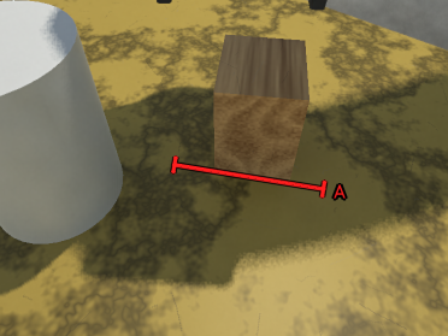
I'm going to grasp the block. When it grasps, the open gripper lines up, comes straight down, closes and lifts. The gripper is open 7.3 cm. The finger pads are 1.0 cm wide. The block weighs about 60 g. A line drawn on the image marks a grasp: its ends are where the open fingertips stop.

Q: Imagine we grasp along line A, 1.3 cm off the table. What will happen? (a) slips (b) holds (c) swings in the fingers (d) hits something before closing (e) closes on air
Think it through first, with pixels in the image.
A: Open fingertips: (174, 164) and (323, 189)
Way in: clear.
Between the pads: nothing. They close 0.3 cm to the side of it.
Answer: e
